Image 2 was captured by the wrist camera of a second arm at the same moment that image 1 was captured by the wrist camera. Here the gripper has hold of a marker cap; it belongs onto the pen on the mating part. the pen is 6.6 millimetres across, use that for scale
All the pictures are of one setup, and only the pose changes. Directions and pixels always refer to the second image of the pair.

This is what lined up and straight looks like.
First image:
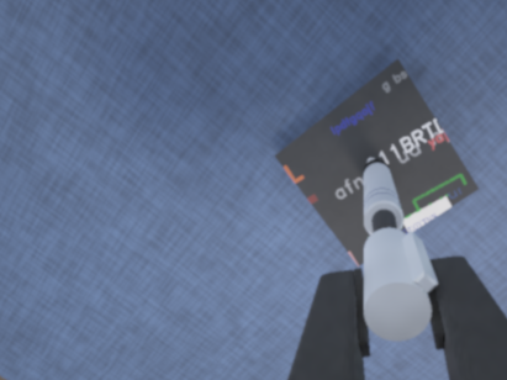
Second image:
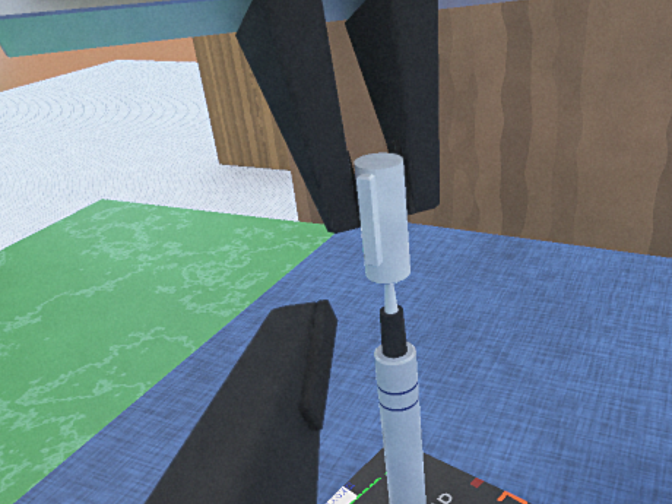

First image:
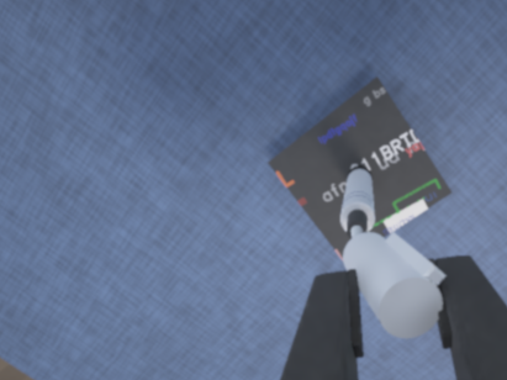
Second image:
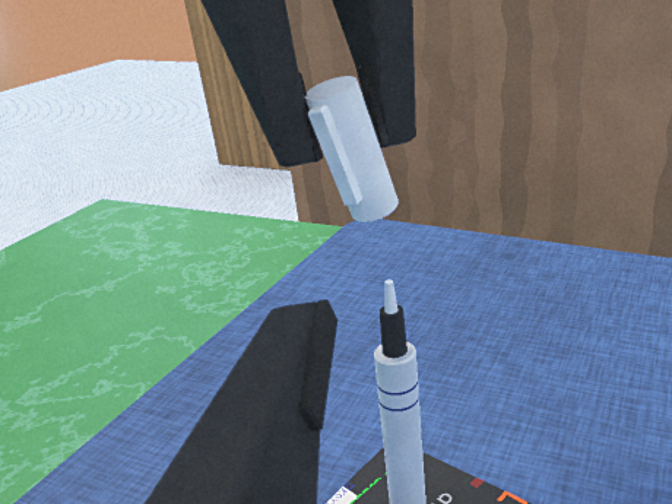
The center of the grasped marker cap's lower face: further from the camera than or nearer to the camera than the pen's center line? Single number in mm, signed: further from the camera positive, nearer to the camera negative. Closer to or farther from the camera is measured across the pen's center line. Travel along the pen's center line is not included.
-4.1
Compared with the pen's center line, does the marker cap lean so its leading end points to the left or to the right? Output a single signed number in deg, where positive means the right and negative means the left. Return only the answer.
13

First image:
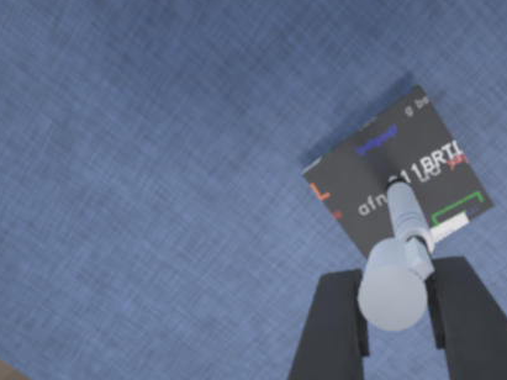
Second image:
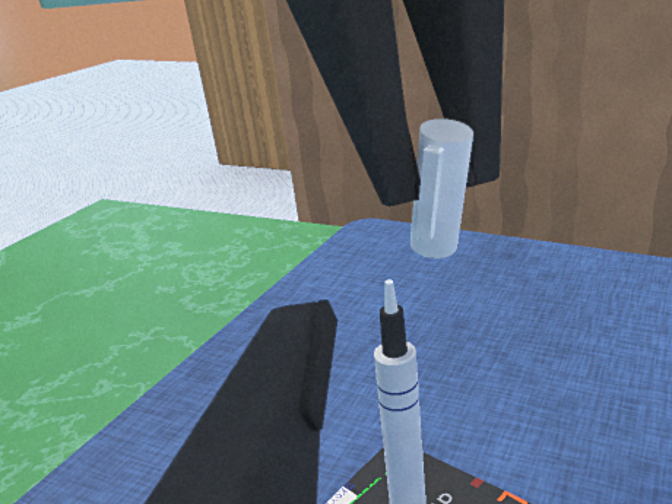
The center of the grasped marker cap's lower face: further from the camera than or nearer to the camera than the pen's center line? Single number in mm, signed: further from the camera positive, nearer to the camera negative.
-5.0
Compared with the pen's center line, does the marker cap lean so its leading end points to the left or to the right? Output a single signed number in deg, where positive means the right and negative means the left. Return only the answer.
-7

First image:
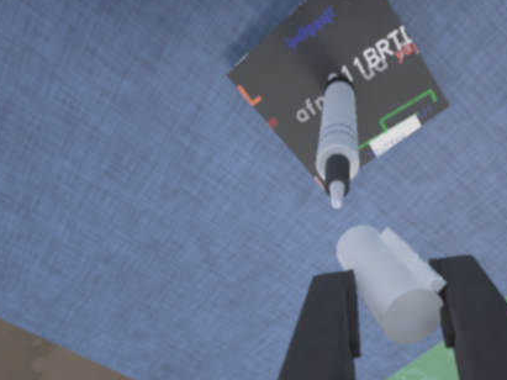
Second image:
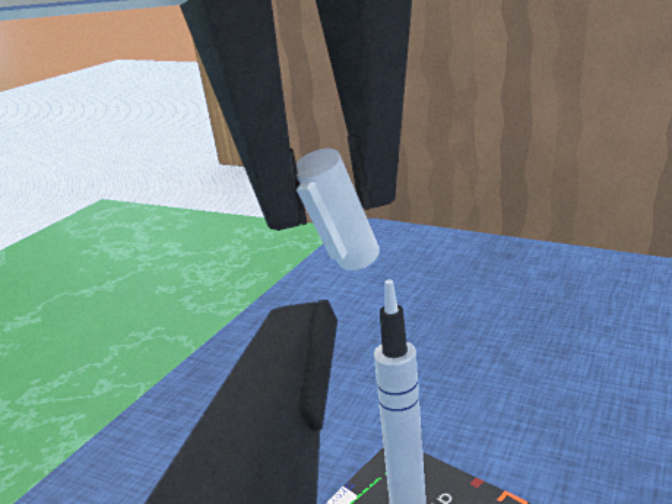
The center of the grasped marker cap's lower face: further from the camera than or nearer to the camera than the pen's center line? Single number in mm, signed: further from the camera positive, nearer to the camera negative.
7.3
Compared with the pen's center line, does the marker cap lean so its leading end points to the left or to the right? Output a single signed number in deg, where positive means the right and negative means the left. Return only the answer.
14

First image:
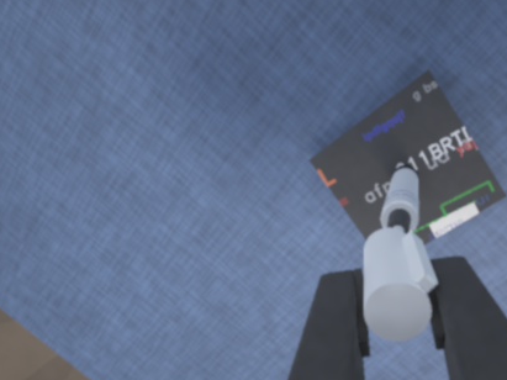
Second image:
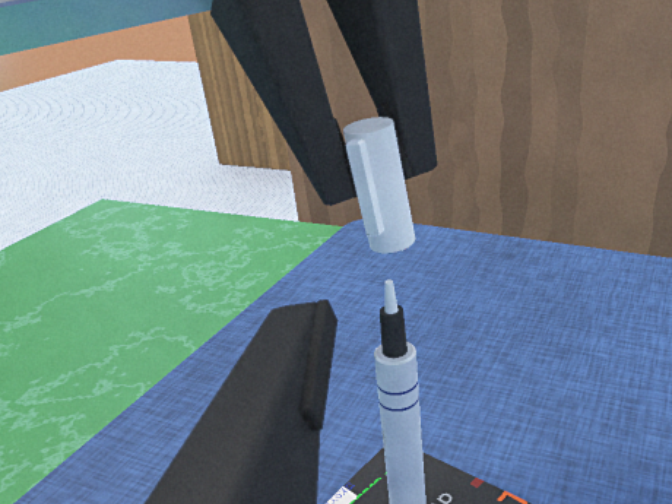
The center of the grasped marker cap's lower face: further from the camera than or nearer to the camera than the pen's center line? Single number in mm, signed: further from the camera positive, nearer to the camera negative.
-0.8
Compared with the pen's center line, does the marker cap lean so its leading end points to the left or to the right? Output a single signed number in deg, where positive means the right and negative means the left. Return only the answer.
7
